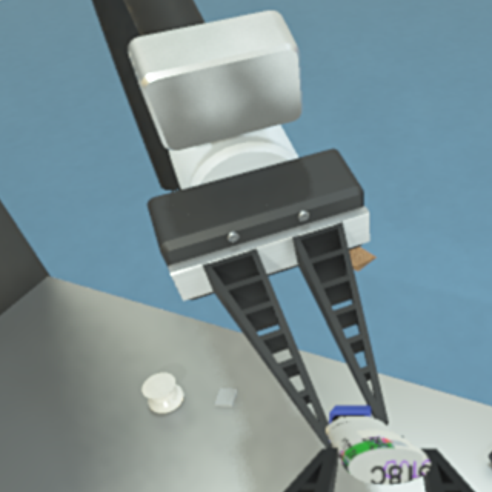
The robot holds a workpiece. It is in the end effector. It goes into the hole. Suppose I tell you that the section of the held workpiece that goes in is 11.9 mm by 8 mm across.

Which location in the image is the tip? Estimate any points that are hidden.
[354, 427]
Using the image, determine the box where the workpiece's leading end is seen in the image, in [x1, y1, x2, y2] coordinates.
[338, 416, 370, 438]
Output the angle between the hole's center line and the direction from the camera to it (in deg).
9°
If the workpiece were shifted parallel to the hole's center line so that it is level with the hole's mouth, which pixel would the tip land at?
[354, 426]
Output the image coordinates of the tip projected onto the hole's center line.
[349, 427]
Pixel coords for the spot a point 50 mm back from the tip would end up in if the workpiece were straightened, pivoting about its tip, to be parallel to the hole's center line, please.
[345, 455]
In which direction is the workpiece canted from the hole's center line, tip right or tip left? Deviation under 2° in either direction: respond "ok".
left
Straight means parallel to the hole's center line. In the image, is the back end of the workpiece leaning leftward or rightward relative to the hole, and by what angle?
Rightward, 10°
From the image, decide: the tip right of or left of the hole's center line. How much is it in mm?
right, 1.8 mm
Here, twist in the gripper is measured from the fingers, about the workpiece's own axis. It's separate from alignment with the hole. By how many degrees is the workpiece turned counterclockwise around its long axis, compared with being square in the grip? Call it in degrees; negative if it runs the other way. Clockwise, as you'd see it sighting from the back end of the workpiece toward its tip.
-1
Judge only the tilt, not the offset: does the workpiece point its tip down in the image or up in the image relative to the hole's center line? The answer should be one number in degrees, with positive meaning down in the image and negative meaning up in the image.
0
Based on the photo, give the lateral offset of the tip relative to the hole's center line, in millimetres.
1.8 mm
